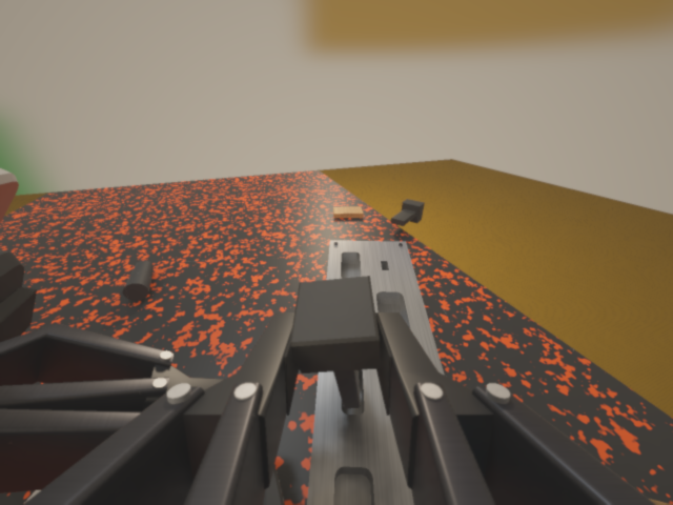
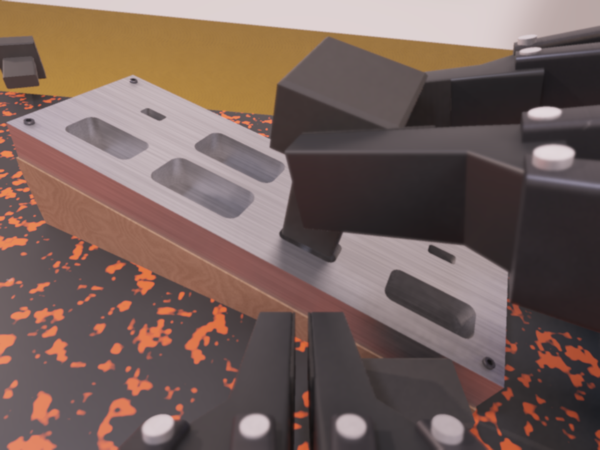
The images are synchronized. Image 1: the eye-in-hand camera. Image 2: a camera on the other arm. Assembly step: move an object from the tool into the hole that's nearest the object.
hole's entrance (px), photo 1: (352, 389)
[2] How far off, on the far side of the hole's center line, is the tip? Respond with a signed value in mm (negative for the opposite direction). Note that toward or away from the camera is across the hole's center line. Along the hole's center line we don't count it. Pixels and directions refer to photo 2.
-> -1
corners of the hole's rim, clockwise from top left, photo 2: (289, 218), (343, 246), (333, 265), (276, 235)
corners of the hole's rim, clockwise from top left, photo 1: (341, 366), (362, 367), (364, 415), (341, 414)
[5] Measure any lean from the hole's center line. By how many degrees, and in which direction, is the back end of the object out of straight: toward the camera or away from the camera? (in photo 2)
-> 7°, toward the camera
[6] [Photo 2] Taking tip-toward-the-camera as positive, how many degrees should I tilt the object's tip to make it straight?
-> 7 degrees
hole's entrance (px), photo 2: (310, 240)
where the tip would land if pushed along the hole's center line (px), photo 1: (350, 388)
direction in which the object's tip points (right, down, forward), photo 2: [-0.16, 0.62, 0.77]
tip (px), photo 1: (351, 386)
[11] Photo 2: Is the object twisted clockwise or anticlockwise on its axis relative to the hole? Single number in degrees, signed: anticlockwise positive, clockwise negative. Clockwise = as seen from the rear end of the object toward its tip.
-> 2
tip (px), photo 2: (310, 237)
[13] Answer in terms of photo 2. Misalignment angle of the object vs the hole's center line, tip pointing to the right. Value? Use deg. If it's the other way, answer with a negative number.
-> 2
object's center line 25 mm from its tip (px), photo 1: (345, 361)
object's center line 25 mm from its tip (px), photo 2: (324, 191)
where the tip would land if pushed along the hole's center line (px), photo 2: (308, 241)
